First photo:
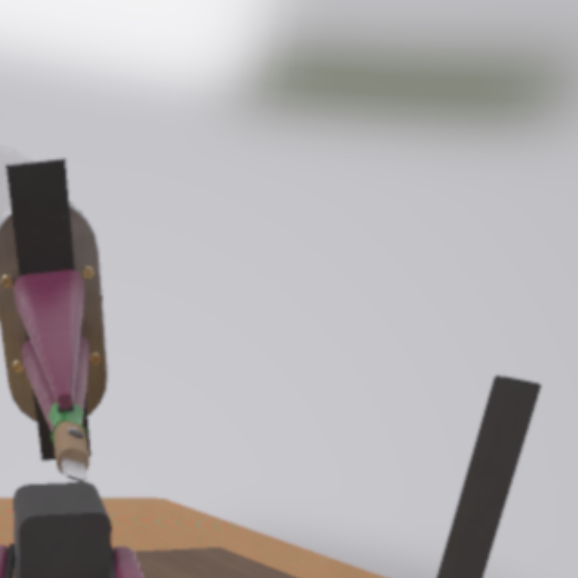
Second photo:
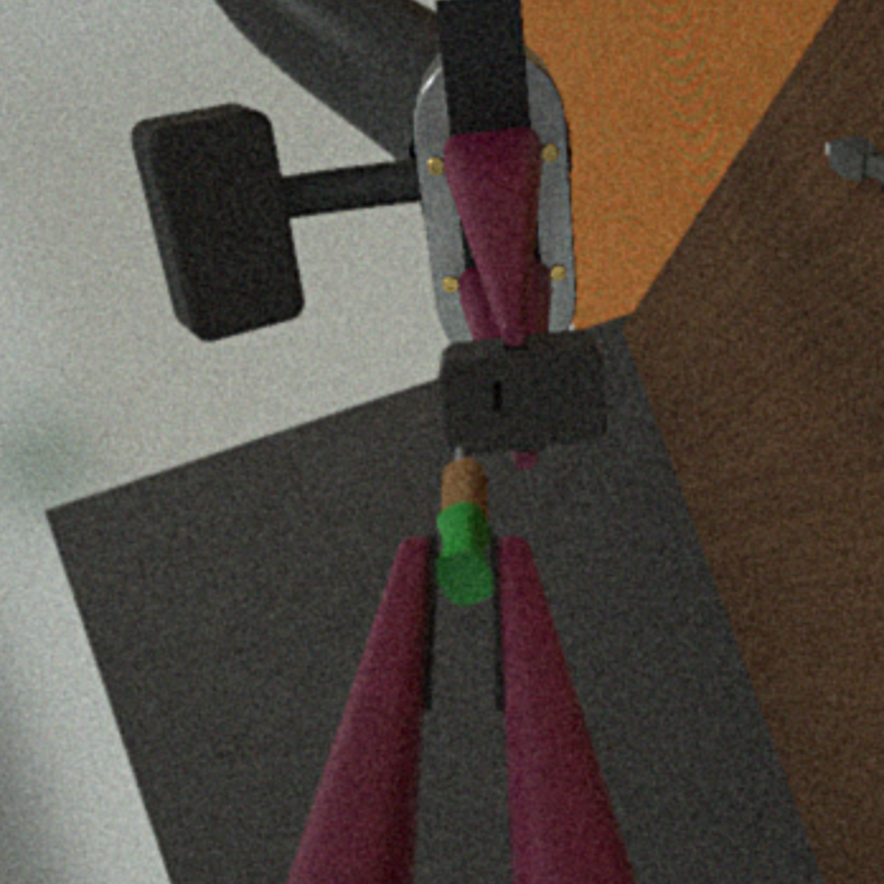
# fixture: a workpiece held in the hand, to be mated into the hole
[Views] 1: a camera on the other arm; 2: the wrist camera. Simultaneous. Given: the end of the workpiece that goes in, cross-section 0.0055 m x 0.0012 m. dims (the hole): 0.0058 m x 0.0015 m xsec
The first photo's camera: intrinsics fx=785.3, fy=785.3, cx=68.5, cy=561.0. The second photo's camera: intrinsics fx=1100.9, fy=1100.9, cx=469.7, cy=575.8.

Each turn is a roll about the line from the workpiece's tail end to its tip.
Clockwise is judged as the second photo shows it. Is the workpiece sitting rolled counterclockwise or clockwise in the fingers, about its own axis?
Counterclockwise
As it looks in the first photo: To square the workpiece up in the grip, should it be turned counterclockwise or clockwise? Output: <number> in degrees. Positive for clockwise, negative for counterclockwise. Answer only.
-25
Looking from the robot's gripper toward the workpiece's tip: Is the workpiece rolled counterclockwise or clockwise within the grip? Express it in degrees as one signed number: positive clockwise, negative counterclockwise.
-25
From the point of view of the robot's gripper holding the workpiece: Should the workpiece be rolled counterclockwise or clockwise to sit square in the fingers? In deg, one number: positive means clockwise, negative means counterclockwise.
+25
